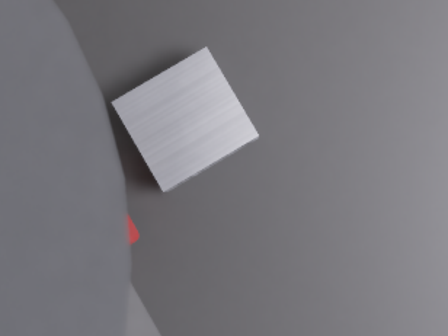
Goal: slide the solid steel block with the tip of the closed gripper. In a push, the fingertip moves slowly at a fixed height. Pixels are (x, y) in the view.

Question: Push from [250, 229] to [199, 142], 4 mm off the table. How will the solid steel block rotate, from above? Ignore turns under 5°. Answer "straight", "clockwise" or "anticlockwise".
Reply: straight
